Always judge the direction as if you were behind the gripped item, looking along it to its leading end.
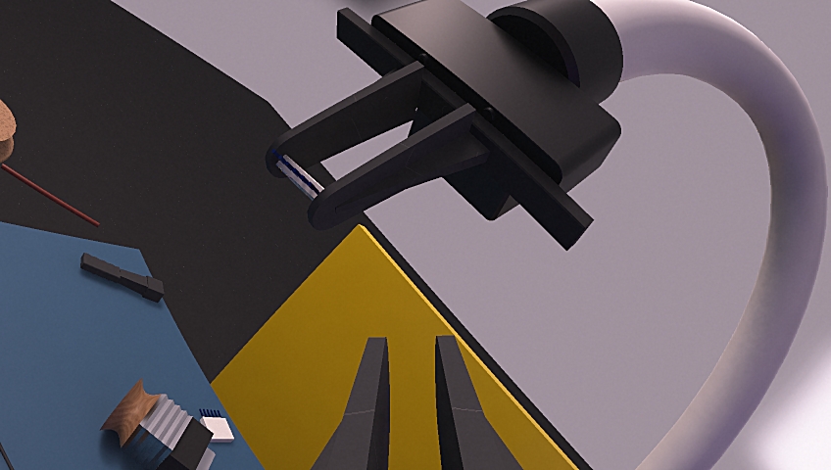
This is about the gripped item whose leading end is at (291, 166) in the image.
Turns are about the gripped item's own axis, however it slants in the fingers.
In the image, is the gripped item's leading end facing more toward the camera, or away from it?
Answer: Toward

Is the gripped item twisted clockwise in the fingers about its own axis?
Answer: Yes
